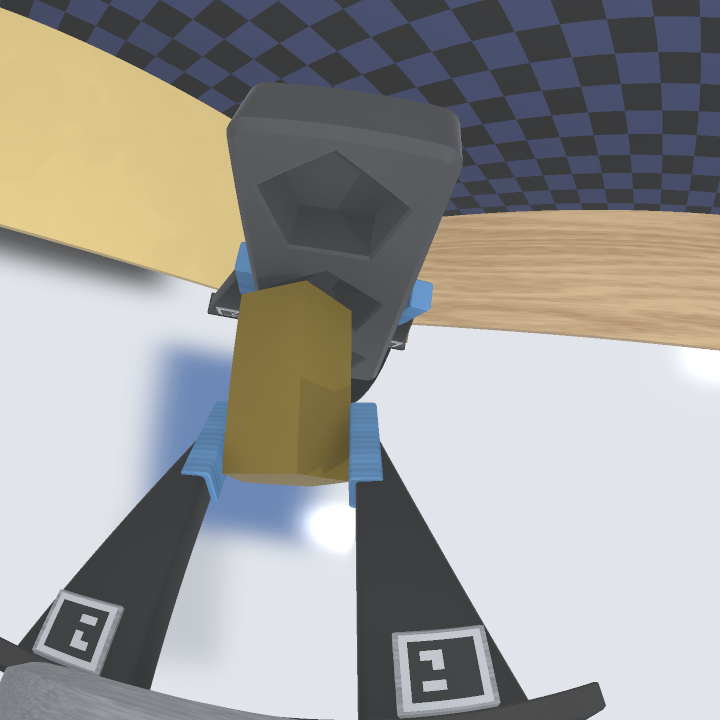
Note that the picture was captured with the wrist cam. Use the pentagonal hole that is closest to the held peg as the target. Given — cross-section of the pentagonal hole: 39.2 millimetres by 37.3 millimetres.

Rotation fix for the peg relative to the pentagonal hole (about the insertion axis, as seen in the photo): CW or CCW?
CCW
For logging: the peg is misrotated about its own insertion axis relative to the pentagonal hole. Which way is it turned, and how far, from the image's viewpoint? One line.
clockwise 13 degrees
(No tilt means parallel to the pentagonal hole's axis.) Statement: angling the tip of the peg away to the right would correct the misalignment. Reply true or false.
true
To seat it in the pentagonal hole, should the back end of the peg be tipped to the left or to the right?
left
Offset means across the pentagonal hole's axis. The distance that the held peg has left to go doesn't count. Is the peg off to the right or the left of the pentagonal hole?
It's off to the left.
